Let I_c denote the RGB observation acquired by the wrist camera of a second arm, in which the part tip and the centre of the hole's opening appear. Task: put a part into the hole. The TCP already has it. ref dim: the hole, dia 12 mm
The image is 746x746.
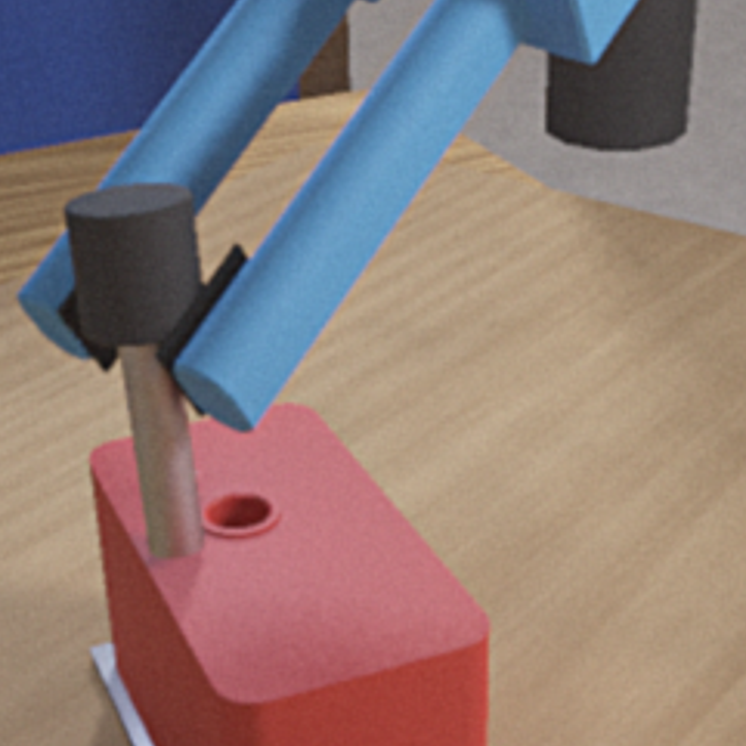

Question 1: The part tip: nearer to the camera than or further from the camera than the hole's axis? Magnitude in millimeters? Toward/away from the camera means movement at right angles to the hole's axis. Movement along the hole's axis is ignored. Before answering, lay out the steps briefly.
Tip at [177, 545], hole at [238, 511]
Gap along the axis ≈ 0.8 mm
Pushed straight in, it lands at [177, 549]
Its miss has a component of 33.1 px nearer to the camera
Scale that way ≈ 2.85 px/mm
Offset = 33.1 / 2.85 = 11.6 mm
Final answer: Nearer, 11.6 mm
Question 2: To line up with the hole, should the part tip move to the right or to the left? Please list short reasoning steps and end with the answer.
Tip at [177, 545], hole at [238, 511]
Gap along the axis ≈ 0.8 mm
Pushed straight in, it lands at [177, 549]
Its miss has a component of 64.1 px to the left
Scale that way ≈ 5.31 px/mm
Offset = 64.1 / 5.31 = 12.1 mm
Final answer: Right
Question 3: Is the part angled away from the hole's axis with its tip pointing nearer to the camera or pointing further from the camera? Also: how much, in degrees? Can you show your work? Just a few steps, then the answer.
Tip at [177, 545]
50 mm back along its center line: [140, 288]
If it were straight, that would be at [152, 300]
The difference has a component of 14.9 px further from the camera
At about 2.42 px/mm, that's 14.9 / 2.42 = 6.2 mm
Its top leans asin(6.2 / 50) = 7° that way, so its tip points nearer to the camera
Final answer: Nearer, 7°
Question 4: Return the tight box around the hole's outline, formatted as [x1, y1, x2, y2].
[207, 494, 269, 527]
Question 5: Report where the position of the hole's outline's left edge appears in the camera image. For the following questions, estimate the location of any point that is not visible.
[207, 513]
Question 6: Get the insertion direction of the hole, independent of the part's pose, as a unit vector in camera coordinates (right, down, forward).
[0.04, 0.86, 0.51]
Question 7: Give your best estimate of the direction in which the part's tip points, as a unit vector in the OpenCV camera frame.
[0.09, 0.91, 0.40]
